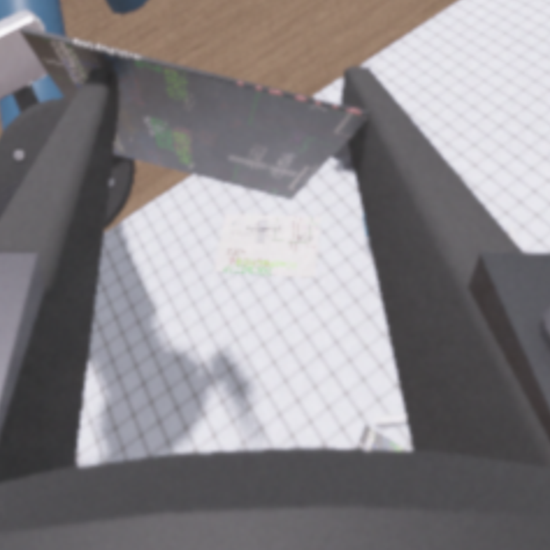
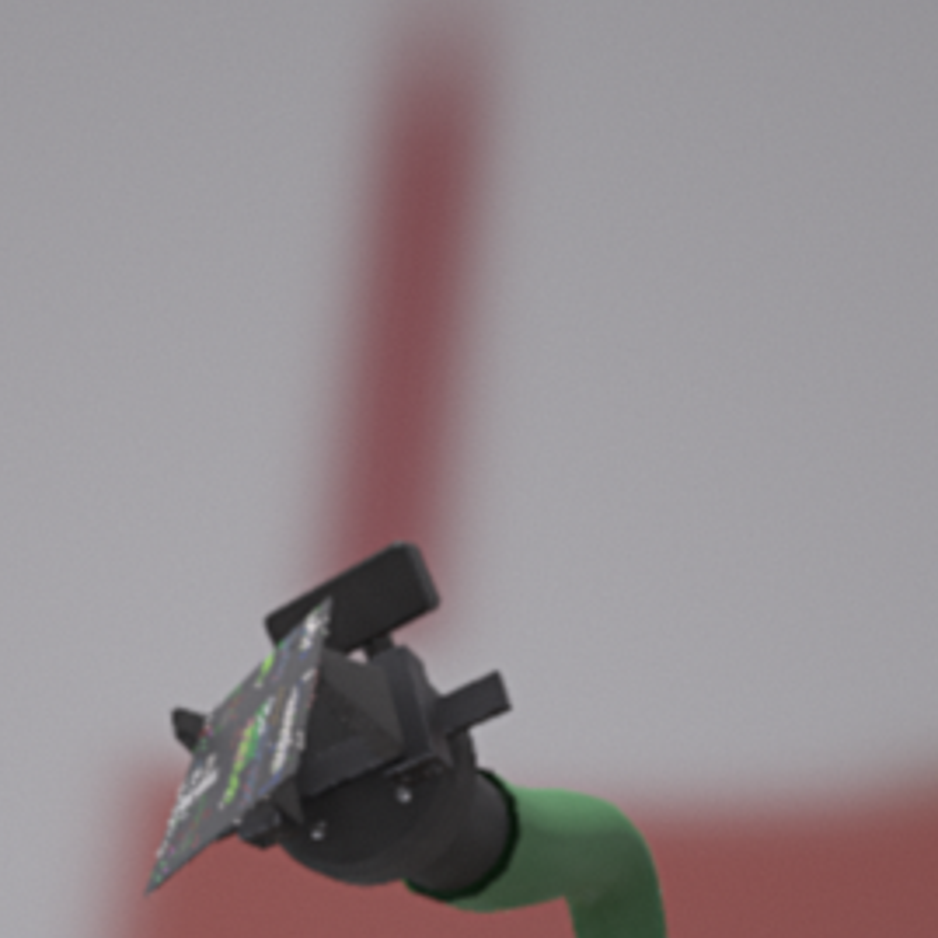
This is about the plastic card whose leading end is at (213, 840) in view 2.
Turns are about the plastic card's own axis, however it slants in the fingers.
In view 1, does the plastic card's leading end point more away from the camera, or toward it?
Away
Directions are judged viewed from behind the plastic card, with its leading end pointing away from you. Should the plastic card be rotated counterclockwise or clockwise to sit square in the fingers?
Counterclockwise
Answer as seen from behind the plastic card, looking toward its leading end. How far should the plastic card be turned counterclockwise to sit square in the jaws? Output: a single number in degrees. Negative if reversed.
+14
